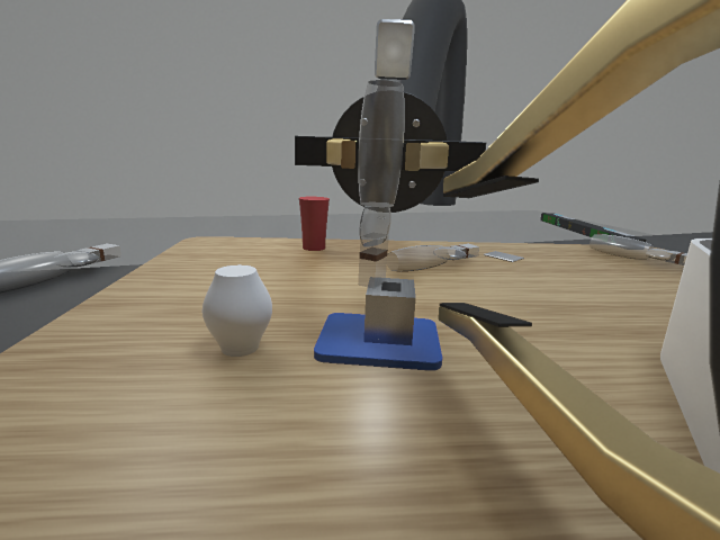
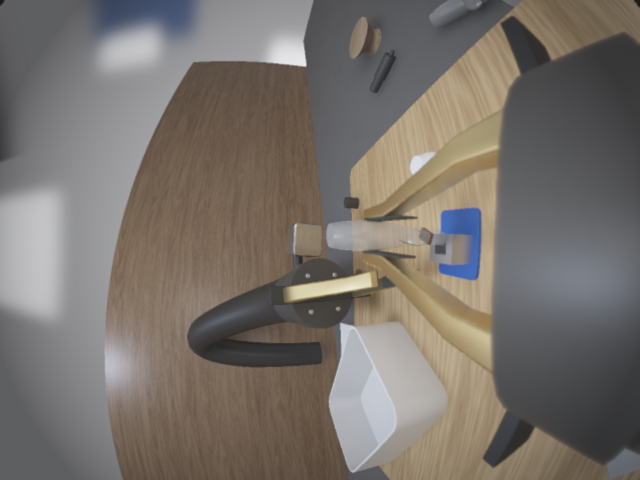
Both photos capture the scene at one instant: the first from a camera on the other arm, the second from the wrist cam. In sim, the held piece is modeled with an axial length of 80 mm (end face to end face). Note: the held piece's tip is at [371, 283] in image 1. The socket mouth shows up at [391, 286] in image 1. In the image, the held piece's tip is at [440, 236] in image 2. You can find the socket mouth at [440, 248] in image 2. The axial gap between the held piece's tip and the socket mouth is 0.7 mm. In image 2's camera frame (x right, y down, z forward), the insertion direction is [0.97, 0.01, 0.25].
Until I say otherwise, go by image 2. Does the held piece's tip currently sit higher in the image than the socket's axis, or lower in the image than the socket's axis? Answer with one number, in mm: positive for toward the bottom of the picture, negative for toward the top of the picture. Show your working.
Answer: Tip at [440, 236], socket at [440, 248]
Gap along the axis ≈ 0.7 mm
Pushed straight in, it lands at [441, 236]
Its miss has a component of 12.3 px toward the top of the picture
Scale that way ≈ 1.44 px/mm
Offset = 12.3 / 1.44 = 8.5 mm
Answer: -8.5

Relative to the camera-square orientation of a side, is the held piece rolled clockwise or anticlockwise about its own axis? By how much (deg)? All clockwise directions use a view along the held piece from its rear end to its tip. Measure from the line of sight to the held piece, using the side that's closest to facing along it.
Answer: 23° clockwise

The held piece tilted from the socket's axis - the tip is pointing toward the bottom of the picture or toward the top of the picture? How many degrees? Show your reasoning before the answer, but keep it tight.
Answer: Tip at [440, 236]
50 mm back along its center line: [378, 235]
If it were straight, that would be at [378, 234]
The difference has a component of 1.6 px toward the bottom of the picture
At about 1.67 px/mm, that's 1.6 / 1.67 = 1.0 mm
Its rear end leans asin(1.0 / 50) = 1° that way, so its tip points toward the top of the picture
Answer: 1° up

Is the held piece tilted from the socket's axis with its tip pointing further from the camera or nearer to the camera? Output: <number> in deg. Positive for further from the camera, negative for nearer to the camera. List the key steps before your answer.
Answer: Tip at [440, 236]
50 mm back along its center line: [378, 235]
If it were straight, that would be at [378, 234]
The difference has a component of 0.2 px further from the camera
At about 0.78 px/mm, that's 0.2 / 0.78 = 0.3 mm
Its rear end leans asin(0.3 / 50) = 0° that way
Answer: 0

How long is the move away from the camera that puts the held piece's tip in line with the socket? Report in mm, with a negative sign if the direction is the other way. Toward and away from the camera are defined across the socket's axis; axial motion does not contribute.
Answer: 0.6

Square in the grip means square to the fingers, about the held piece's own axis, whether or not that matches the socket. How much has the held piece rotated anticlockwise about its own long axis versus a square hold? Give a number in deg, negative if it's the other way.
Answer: -22

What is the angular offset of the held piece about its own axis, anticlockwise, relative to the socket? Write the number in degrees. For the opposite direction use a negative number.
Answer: -22

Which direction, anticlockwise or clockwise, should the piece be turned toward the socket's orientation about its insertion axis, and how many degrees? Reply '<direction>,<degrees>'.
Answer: anticlockwise,22
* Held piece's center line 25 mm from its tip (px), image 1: [375, 227]
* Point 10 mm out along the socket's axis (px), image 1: [392, 264]
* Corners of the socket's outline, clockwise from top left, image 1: [382, 281], [401, 282], [401, 291], [381, 290]
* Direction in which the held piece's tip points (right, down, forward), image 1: [-0.06, 0.96, 0.28]
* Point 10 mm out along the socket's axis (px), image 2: [429, 248]
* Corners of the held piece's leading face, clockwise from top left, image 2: [437, 228], [446, 234], [443, 244], [434, 237]
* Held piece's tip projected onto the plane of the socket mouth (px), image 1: [371, 285]

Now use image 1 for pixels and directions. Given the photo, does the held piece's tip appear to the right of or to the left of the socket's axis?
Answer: Left

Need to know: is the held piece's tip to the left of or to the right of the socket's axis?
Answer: Left
